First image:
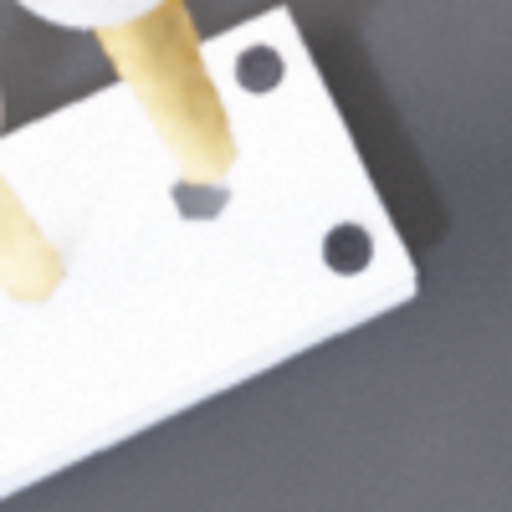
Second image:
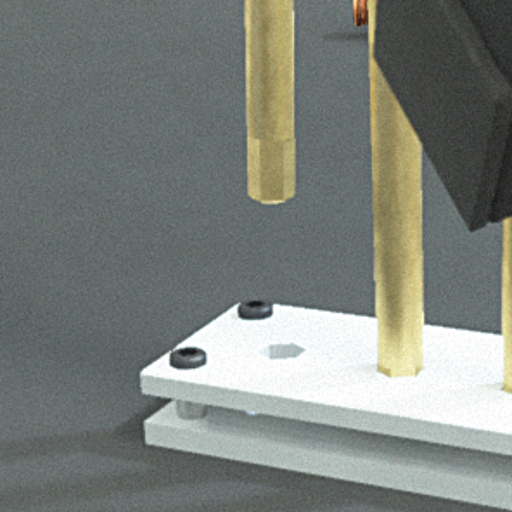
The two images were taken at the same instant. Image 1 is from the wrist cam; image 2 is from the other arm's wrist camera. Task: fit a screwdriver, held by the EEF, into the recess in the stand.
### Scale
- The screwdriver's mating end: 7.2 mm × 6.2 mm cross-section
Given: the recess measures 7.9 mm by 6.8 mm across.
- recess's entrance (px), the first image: [201, 192]

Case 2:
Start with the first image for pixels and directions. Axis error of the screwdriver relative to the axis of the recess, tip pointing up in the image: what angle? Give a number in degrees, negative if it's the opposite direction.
1.5

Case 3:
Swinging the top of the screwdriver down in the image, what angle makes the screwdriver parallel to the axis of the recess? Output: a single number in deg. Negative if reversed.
-1.5
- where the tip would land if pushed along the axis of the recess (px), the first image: [225, 203]
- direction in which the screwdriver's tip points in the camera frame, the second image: [0.00, 0.92, 0.39]

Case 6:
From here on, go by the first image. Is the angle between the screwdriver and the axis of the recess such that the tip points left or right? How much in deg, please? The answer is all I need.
1.4° right
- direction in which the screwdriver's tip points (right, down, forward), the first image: [0.05, 0.30, 0.95]
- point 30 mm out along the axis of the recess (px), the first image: [176, 126]
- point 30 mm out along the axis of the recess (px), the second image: [273, 167]

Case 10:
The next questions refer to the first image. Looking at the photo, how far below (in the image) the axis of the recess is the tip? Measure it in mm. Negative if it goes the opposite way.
1.3

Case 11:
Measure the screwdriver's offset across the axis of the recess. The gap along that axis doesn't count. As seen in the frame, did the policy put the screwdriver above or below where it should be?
Below
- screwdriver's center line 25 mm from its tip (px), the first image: [179, 95]
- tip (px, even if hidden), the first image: [207, 152]
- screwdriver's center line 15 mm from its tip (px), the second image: [270, 101]
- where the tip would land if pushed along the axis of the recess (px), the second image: [278, 344]
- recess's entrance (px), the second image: [282, 351]
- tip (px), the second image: [271, 197]
